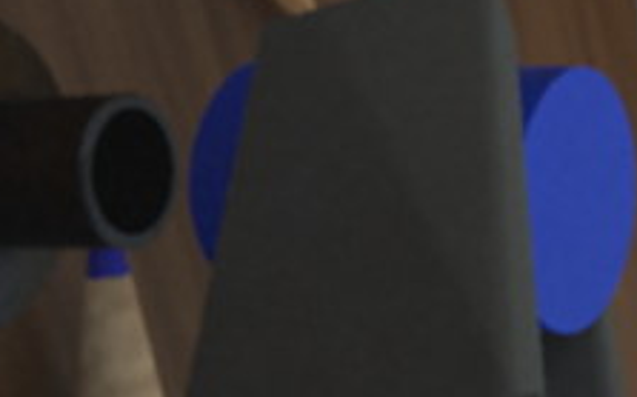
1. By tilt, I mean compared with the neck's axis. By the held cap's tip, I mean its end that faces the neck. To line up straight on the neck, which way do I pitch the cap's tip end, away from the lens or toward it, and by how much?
Toward the lens, 4.0°

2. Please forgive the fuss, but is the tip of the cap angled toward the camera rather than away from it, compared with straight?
No

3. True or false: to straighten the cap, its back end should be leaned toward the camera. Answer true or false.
false

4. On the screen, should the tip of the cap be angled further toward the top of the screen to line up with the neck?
No

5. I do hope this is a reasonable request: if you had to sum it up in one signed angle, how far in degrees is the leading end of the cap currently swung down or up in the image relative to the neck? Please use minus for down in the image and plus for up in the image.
+4.5°

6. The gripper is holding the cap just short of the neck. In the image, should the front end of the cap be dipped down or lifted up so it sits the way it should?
down

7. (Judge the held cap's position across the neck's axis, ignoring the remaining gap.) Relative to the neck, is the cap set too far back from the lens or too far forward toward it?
Too far forward toward the lens, 2 mm.
